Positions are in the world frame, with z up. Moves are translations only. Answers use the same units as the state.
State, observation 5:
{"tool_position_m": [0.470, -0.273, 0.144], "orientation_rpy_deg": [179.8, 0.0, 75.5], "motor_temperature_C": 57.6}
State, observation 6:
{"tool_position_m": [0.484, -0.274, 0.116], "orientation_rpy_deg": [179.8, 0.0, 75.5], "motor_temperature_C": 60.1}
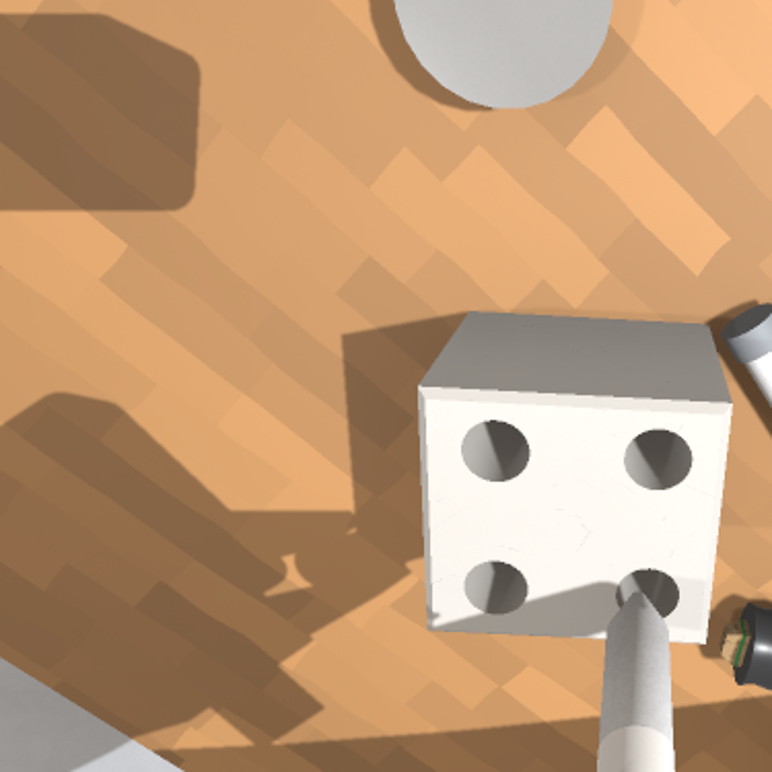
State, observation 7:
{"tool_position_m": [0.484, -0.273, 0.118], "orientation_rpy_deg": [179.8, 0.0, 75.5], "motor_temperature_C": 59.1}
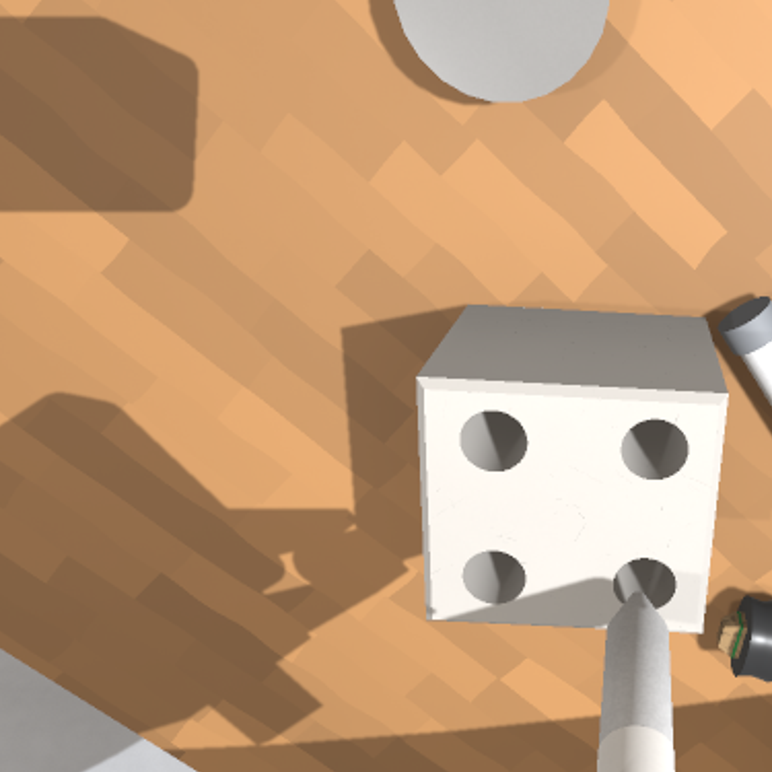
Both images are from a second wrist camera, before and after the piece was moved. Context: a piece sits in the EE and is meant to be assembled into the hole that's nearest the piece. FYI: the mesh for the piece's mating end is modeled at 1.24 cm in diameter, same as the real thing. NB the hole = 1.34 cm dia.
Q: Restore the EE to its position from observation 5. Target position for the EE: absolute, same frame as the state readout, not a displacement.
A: [0.470, -0.273, 0.144]

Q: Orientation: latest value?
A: [179.8, 0.0, 75.5]
